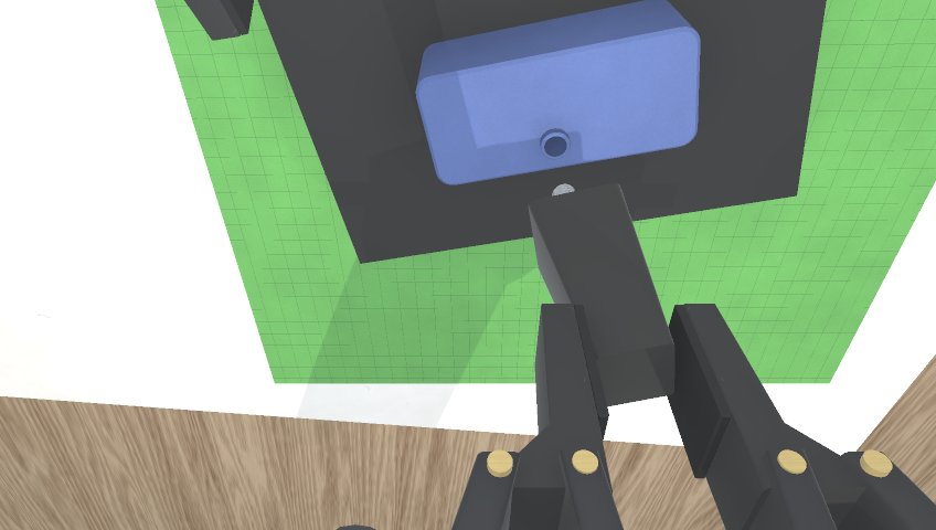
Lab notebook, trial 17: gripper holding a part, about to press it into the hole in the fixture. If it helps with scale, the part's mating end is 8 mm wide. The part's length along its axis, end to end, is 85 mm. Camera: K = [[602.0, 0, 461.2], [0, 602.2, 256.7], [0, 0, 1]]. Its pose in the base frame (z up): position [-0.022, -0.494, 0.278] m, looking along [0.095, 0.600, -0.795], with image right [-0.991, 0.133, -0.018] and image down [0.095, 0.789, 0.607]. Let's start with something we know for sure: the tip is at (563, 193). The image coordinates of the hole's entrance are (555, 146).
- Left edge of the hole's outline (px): (544, 149)
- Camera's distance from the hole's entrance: 23.0 cm
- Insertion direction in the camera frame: [0.02, -0.61, 0.79]
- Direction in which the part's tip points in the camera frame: [-0.07, -0.59, 0.81]
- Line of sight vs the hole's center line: 28°
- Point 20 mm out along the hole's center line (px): (561, 173)

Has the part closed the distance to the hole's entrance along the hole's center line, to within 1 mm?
No
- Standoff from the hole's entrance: 24.2 mm
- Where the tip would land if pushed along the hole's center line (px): (555, 159)

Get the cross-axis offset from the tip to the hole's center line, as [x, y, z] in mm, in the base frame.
[-0.1, -5.6, 0.0]

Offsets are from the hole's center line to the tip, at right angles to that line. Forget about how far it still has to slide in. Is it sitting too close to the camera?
No

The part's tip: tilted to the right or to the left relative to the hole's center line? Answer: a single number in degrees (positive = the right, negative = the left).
-5

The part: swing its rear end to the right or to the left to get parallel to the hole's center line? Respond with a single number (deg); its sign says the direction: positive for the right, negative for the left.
-5

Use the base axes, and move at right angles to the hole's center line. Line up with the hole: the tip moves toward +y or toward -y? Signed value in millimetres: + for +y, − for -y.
-5.6

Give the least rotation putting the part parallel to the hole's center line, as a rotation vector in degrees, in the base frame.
[-1, 5, 0]
